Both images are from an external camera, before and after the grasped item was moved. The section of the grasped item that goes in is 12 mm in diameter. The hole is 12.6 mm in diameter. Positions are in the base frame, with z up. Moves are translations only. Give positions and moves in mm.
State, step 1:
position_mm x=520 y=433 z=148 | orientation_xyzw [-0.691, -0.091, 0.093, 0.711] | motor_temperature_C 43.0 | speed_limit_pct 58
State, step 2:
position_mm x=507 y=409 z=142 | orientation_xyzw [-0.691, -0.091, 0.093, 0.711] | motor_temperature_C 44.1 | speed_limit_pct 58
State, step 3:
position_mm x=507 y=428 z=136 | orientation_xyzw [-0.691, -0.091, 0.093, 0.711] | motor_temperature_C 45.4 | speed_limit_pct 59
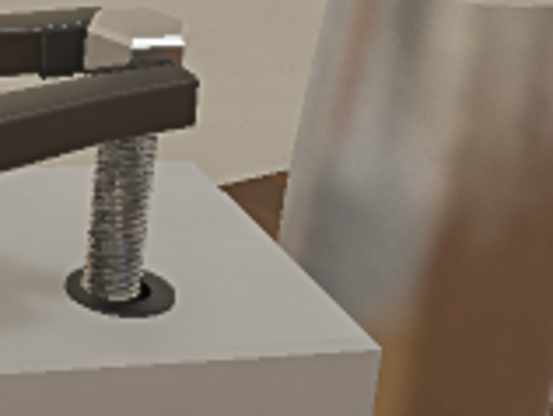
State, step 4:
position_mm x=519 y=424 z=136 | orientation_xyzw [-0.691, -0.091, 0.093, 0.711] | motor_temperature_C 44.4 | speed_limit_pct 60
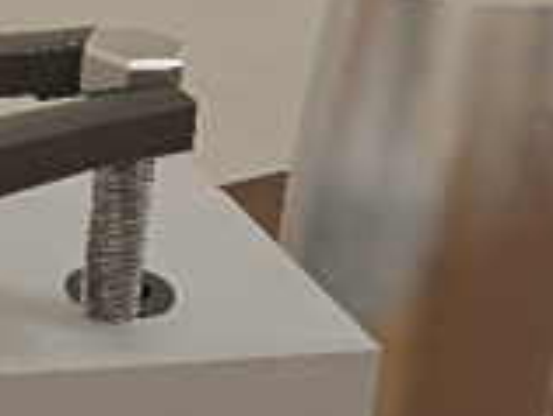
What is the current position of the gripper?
x=519 y=424 z=136
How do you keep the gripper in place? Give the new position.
x=519 y=424 z=136
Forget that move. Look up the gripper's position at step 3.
x=507 y=428 z=136
